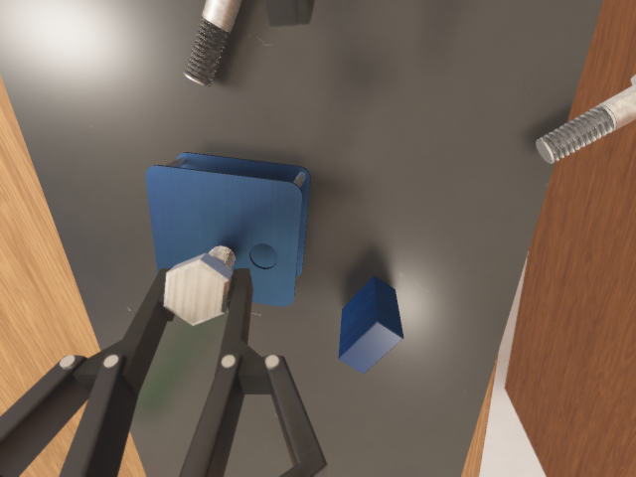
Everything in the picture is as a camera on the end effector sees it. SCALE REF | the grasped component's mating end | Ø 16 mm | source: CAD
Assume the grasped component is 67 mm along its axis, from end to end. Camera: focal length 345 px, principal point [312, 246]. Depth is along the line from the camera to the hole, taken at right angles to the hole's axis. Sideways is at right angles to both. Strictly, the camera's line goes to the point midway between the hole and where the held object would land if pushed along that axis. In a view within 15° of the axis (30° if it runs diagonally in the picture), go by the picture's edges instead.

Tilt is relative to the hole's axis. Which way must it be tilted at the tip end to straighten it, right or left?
right
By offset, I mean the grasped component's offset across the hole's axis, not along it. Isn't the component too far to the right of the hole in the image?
No
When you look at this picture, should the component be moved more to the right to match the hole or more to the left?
right
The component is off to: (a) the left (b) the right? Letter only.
a
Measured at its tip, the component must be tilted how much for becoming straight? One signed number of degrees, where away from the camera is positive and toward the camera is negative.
-19.7°
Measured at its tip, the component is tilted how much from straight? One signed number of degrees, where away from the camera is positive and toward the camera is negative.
+19.7°
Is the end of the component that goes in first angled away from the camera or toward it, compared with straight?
away
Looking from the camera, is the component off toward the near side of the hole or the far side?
Far side
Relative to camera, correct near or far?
Near
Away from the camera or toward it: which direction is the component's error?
Away from the camera.
